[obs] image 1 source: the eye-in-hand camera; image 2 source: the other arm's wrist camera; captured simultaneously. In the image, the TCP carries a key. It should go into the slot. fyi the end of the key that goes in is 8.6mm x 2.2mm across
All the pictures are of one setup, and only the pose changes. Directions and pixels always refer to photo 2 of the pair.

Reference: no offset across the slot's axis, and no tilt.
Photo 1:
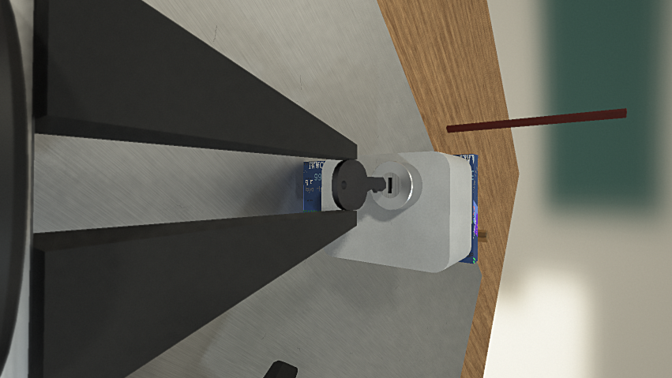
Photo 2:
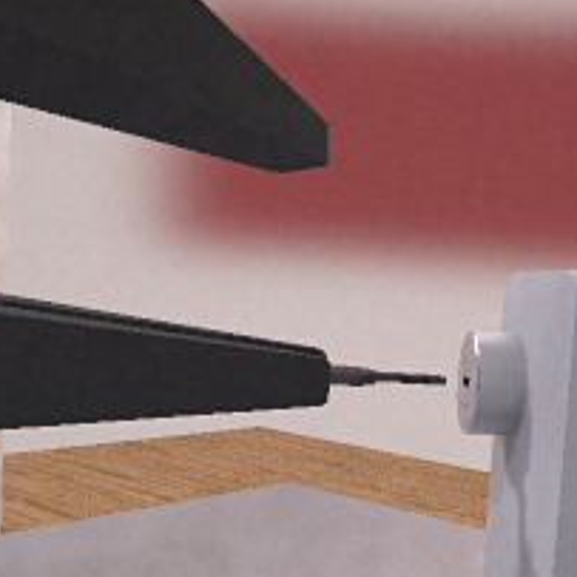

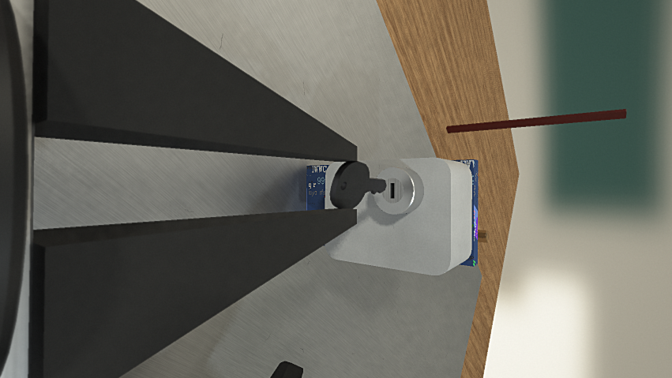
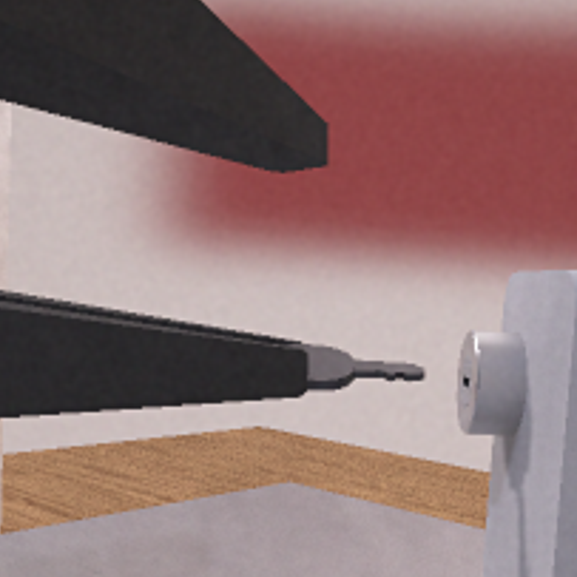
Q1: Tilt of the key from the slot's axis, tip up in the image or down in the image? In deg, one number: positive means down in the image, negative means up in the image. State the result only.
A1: 0
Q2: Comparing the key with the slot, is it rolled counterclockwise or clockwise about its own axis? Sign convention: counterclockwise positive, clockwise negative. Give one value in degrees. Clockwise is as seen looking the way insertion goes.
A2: -19
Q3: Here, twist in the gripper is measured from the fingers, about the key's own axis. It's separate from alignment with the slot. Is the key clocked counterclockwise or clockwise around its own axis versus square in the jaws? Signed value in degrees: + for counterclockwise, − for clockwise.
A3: -19
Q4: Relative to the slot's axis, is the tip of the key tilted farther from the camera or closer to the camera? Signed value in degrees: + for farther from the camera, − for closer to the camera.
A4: -2
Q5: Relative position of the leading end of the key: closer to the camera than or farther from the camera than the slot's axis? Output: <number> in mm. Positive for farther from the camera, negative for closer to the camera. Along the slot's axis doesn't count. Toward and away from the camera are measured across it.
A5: 1.9
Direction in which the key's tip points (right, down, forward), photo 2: [1.00, 0.06, 0.06]
